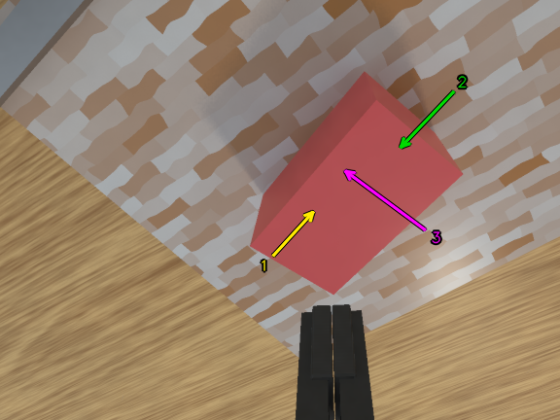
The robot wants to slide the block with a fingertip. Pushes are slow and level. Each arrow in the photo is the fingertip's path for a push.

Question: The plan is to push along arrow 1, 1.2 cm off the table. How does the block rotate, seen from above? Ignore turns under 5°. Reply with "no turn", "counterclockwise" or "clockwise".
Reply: no turn
